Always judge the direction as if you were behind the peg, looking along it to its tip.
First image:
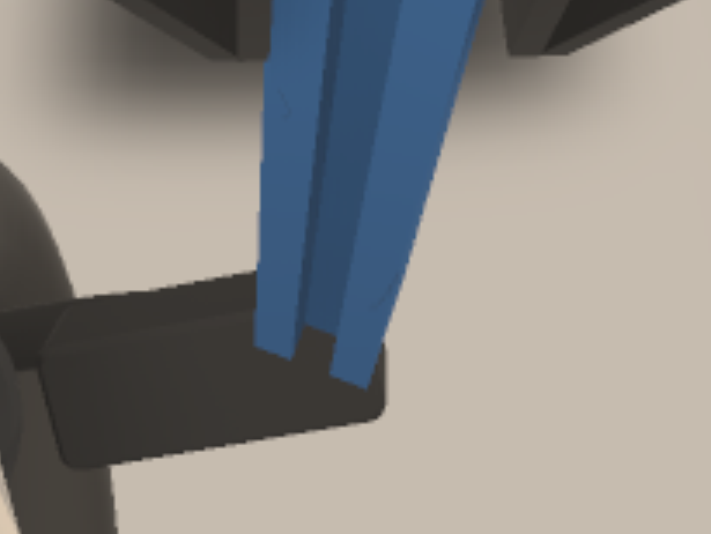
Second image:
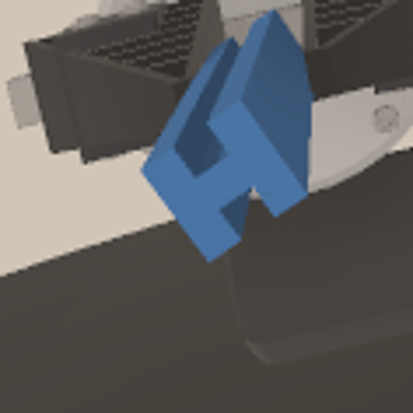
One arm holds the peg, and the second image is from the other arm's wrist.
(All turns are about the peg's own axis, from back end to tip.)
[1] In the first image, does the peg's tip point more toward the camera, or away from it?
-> away
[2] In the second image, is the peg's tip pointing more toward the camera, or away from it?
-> toward
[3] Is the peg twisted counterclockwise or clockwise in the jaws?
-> clockwise
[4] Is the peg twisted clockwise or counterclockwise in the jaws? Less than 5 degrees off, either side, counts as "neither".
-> clockwise
